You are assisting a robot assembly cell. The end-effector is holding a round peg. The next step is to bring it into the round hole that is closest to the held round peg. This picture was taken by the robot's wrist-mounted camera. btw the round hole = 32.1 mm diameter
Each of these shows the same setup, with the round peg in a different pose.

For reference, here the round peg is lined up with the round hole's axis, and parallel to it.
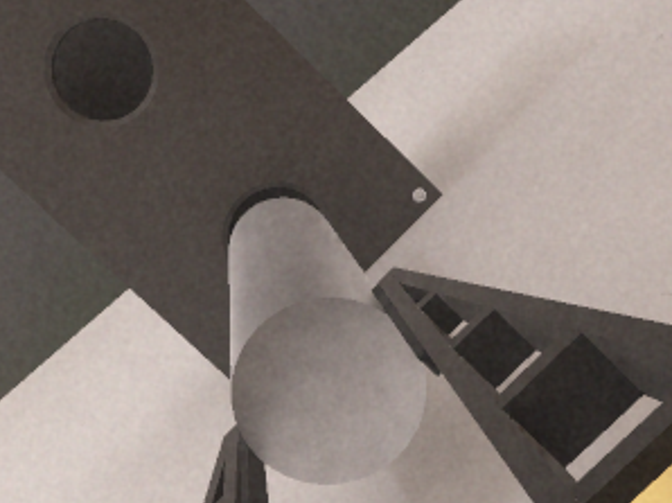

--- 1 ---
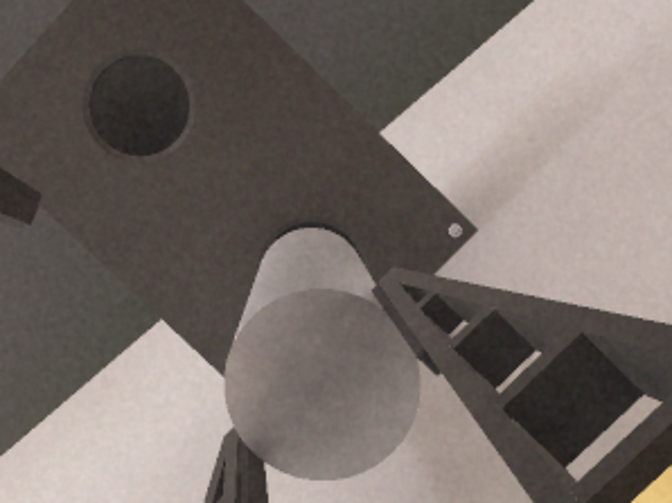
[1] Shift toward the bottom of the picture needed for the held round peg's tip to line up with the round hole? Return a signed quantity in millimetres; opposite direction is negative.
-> 1
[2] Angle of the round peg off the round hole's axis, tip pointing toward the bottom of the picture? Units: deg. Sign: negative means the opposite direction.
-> 2.6
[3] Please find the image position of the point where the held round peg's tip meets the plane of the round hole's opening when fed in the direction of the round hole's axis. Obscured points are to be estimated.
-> [306, 267]
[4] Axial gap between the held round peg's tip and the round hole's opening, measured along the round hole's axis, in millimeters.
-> Hard to tell when looking along the axis: probably 18 to 50 mm. A side view would help.

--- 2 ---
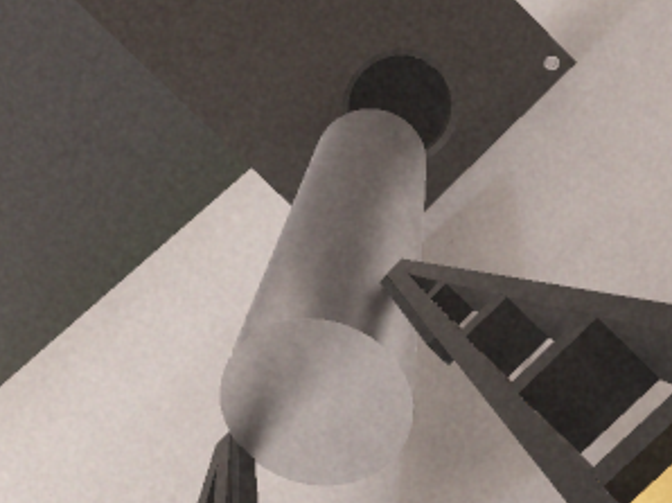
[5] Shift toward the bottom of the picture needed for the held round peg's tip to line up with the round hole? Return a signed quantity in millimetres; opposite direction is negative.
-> -14
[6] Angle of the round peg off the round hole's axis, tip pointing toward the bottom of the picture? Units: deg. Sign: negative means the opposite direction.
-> -10.6
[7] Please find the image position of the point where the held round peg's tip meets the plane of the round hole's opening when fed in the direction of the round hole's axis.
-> [360, 152]
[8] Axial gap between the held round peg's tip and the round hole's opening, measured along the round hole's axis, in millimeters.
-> Hard to tell when looking along the axis: probably 20 to 51 mm. A side view would help.

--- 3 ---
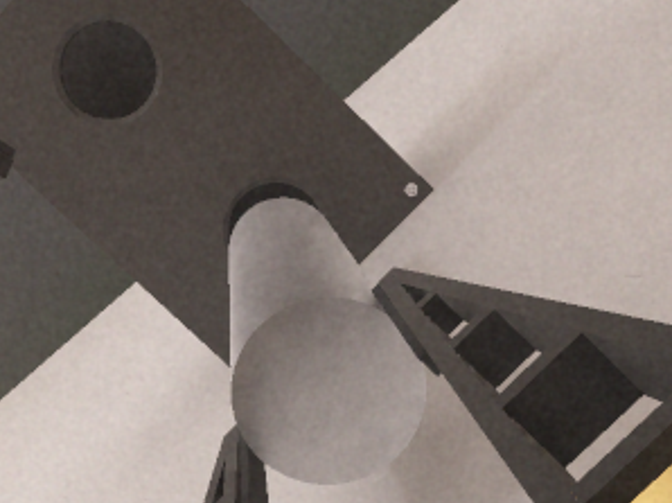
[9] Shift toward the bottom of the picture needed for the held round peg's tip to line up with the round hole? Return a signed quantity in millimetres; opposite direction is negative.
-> 0
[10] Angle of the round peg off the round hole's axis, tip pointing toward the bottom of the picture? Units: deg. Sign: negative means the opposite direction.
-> 0.0
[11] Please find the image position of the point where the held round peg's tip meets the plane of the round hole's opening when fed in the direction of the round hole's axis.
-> [276, 230]
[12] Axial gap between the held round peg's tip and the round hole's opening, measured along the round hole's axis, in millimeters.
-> Hard to tell when looking along the axis: probably 33 to 66 mm. A side view would help.

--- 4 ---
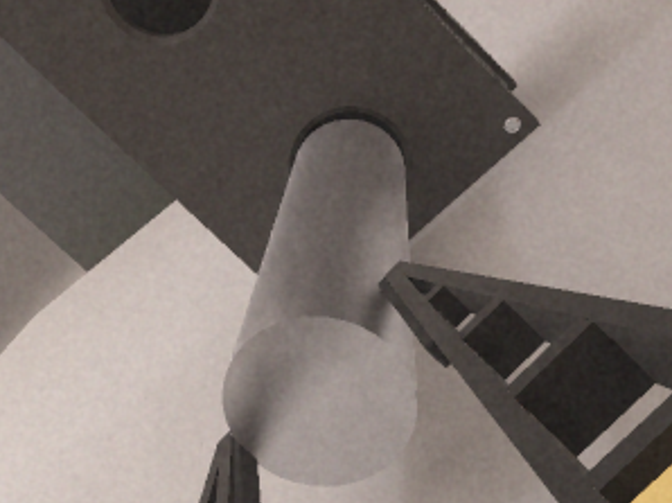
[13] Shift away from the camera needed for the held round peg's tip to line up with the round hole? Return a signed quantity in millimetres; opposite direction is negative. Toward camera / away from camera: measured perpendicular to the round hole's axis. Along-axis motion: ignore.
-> 0
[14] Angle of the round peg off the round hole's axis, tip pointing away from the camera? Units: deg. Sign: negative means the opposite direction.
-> -0.2
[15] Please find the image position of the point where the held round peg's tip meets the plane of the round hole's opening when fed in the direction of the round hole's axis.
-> [349, 166]
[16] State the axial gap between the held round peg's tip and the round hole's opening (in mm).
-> 7

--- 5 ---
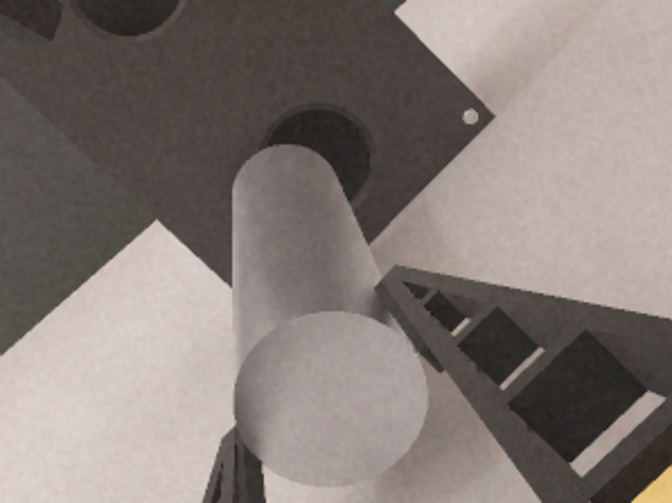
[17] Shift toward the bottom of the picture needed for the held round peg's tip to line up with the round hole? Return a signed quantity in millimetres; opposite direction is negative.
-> -9
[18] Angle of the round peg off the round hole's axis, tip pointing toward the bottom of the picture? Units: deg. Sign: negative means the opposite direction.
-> -6.4
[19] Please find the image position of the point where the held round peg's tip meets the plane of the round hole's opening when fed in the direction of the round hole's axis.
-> [284, 194]
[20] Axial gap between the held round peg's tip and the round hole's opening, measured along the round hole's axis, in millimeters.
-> Hard to tell when looking along the axis: probably 1 to 31 mm. A side view would help.

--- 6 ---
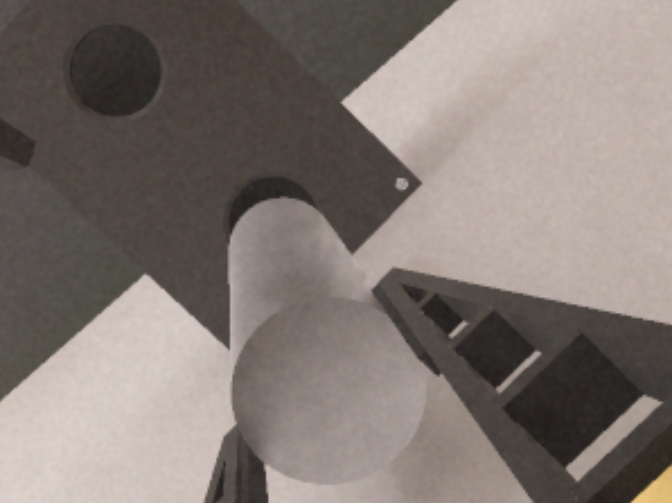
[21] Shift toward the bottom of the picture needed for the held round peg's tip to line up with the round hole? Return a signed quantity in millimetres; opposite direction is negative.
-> 0
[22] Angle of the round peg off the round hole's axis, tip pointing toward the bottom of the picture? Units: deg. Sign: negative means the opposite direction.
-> 0.0
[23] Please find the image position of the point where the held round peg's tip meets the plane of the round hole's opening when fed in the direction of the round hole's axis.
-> [274, 221]
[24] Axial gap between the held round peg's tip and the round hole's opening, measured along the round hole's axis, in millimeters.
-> Hard to tell when looking along the axis: probably 52 to 87 mm. A side view would help.

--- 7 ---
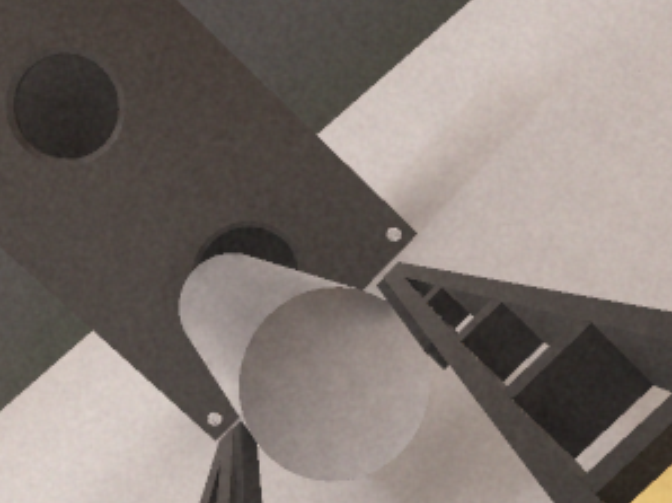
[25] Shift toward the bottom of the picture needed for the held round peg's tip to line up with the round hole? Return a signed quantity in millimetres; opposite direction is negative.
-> -6
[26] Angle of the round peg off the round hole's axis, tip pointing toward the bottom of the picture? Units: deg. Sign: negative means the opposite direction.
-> 5.8
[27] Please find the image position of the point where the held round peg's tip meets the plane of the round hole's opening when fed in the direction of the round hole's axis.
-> [230, 297]
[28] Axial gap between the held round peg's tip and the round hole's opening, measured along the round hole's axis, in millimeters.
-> Hard to tell when looking along the axis: probably 9 to 39 mm. A side view would help.
